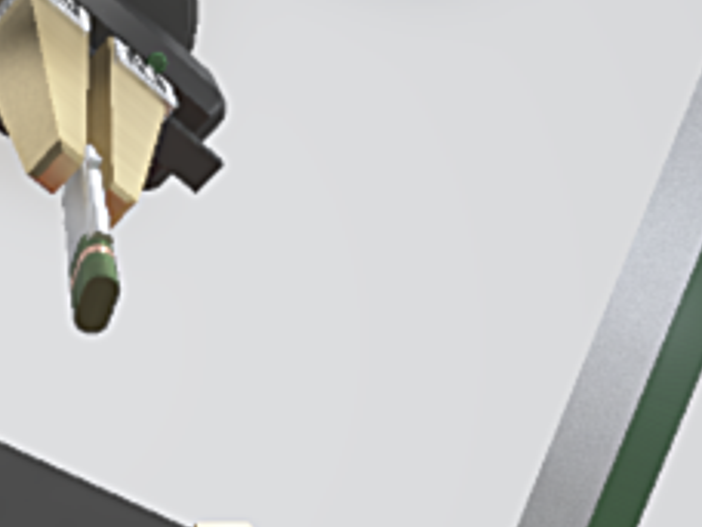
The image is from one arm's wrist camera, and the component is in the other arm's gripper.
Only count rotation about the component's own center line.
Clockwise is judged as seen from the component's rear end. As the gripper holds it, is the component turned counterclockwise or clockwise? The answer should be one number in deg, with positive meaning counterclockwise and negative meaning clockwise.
-24
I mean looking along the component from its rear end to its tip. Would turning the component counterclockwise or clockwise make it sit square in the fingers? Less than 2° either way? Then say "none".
counterclockwise
